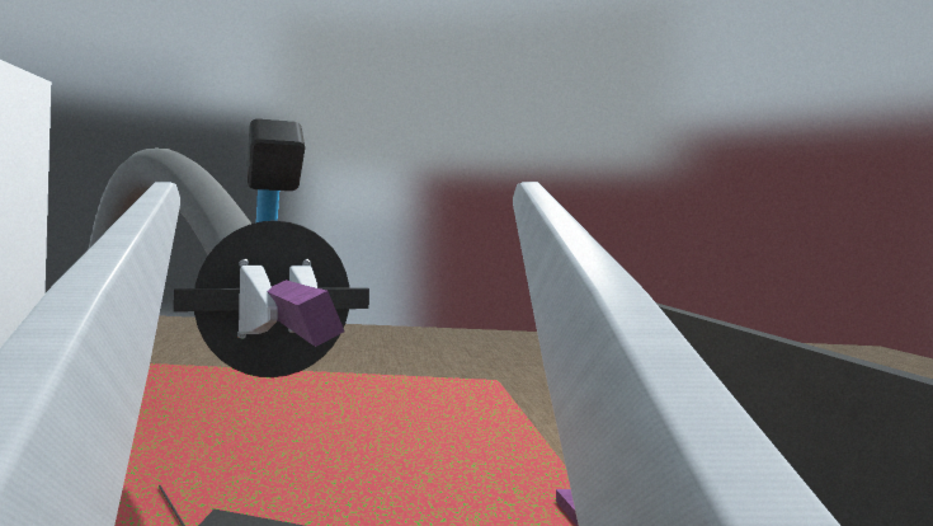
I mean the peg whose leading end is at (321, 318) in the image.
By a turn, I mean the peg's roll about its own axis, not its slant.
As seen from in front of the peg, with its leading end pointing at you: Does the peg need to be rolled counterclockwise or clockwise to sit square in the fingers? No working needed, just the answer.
clockwise

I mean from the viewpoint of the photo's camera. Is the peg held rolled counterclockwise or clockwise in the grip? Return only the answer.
counterclockwise
